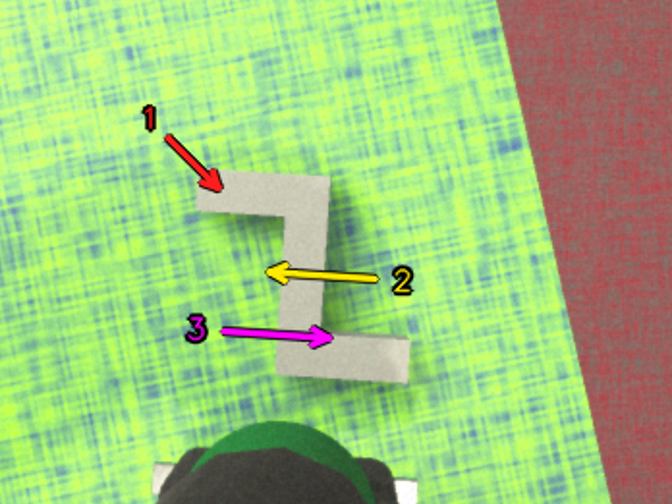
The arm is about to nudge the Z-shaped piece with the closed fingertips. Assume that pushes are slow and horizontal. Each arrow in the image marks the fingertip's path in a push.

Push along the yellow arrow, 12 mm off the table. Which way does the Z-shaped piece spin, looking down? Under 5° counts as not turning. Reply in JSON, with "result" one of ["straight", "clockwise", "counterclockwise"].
{"result": "straight"}
